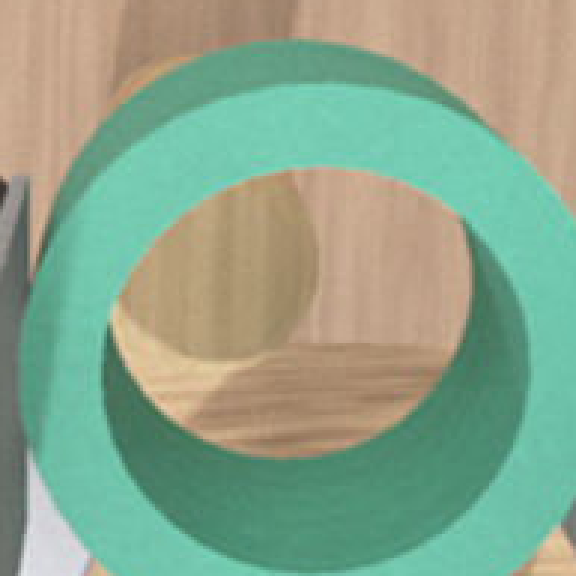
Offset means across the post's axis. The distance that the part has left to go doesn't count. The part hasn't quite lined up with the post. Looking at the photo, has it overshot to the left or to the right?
It has overshot to the right.
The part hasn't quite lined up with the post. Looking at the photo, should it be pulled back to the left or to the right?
It should be pulled back to the left.
